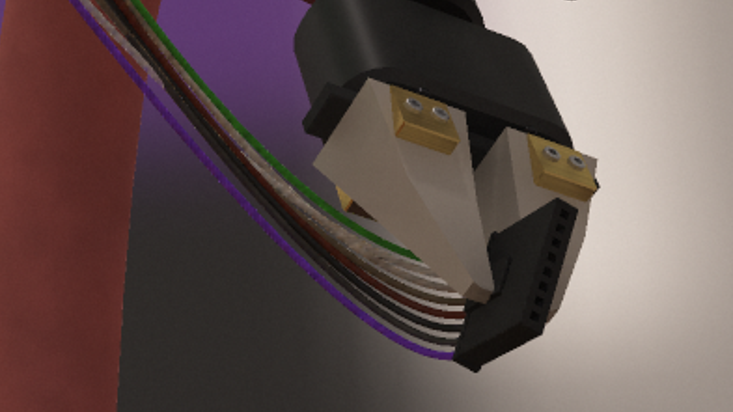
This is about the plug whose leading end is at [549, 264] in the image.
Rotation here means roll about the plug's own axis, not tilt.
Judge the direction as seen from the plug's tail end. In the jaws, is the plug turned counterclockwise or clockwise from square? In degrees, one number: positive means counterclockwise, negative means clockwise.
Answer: 14

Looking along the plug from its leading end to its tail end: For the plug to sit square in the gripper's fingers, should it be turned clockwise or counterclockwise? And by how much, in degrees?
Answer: Counterclockwise, 14 deg

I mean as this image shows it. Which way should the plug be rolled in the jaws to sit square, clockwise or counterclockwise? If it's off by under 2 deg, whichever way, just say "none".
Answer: Counterclockwise

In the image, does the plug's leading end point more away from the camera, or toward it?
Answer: Toward

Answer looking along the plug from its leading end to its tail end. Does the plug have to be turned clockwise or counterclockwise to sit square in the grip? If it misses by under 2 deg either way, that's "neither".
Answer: Counterclockwise
